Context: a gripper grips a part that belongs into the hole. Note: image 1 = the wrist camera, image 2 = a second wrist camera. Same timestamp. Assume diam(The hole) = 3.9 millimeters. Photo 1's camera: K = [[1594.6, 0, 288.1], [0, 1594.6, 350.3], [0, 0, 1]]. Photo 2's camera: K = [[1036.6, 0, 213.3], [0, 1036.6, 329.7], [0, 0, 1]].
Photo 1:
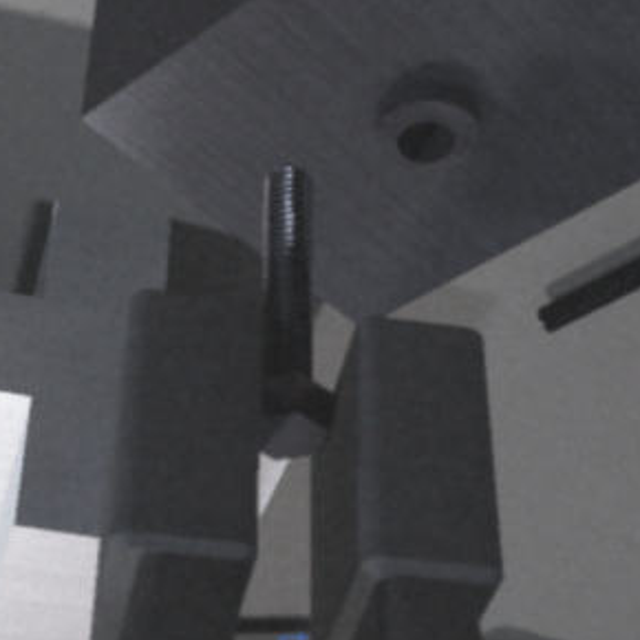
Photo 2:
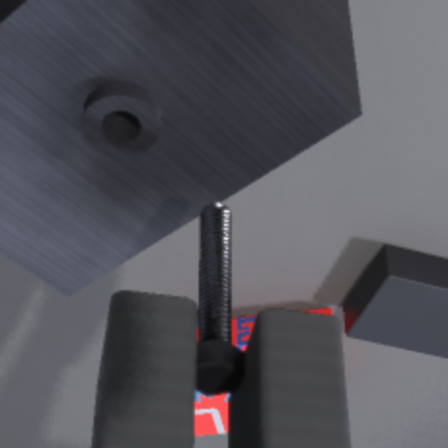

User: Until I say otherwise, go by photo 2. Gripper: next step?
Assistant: Shift the part 9.2 mm to the left and 3.4 mm toward the viewer. Then guide it straight in.
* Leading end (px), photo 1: [289, 180]
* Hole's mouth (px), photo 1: [426, 142]
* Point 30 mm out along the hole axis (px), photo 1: [451, 534]
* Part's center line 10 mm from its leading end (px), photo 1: [287, 306]
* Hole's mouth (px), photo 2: [121, 126]
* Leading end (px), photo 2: [215, 213]
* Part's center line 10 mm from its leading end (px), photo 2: [215, 295]
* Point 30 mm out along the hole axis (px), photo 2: [96, 387]
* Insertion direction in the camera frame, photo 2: [0.01, -0.79, 0.62]
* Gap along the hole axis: 7.4 mm
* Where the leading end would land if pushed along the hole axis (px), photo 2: [216, 158]
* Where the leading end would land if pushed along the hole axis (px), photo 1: [289, 96]
